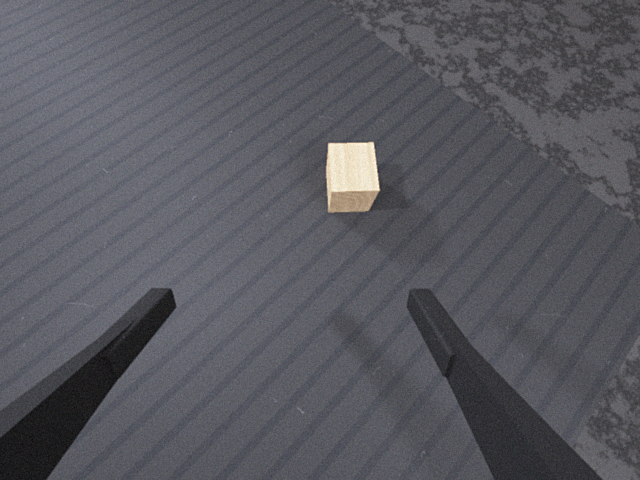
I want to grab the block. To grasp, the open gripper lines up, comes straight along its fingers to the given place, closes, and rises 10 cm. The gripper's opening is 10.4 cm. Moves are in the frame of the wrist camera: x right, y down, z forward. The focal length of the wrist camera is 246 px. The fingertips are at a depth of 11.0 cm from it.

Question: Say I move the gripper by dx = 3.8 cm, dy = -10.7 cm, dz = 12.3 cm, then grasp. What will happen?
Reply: It's held firmly, and lifts cleanly.

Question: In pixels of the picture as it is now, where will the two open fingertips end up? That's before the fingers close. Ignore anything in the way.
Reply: (292, 153) and (401, 155)

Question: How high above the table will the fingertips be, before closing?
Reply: 2.4 cm

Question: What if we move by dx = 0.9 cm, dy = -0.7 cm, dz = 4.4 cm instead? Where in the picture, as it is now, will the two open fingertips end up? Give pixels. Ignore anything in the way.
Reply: (230, 269) and (396, 270)

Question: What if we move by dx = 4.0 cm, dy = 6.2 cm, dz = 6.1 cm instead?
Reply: (284, 367) and (433, 366)
